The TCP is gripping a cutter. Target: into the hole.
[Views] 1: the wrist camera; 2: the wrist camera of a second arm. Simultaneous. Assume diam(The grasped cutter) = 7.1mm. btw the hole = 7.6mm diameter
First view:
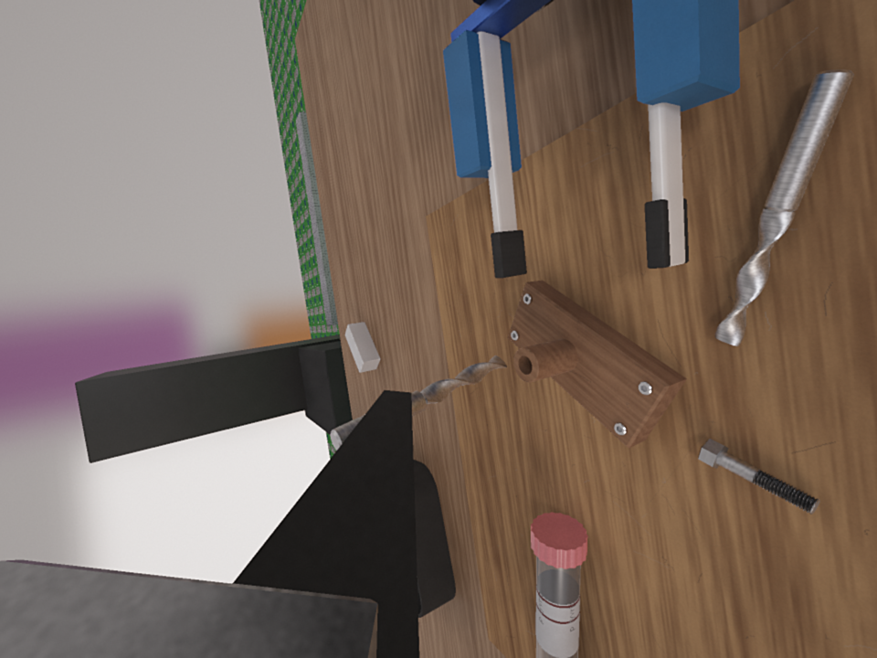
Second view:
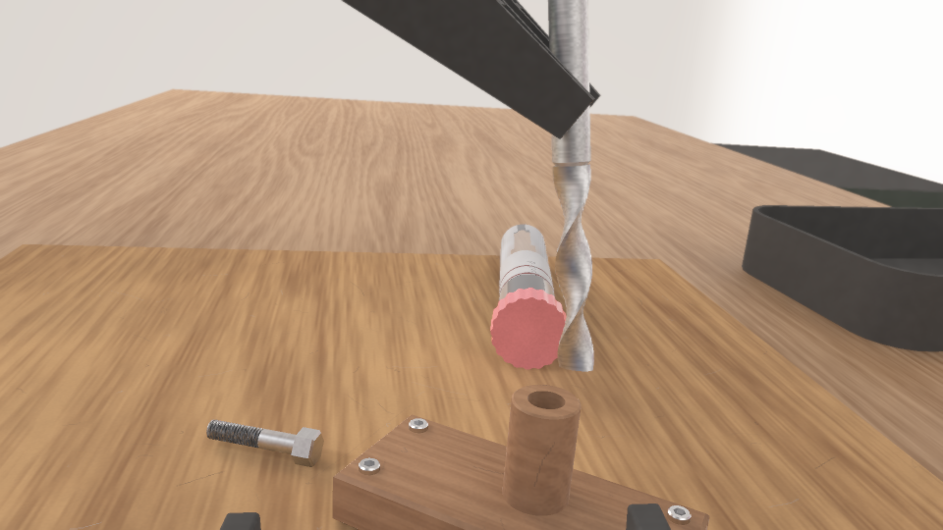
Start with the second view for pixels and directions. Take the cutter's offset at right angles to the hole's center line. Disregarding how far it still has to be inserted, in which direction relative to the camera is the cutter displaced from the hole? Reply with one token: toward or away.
toward
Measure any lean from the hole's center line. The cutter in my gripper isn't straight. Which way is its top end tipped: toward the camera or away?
Away from the camera.
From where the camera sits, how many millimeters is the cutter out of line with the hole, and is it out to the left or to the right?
5.0 mm, to the right
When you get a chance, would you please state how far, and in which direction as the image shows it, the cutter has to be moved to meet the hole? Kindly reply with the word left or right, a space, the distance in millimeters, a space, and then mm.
left 5.0 mm
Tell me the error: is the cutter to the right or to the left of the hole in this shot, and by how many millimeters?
To the right, 5.0 millimeters
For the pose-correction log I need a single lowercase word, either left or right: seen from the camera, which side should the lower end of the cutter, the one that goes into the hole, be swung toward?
left
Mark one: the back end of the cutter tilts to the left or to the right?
left
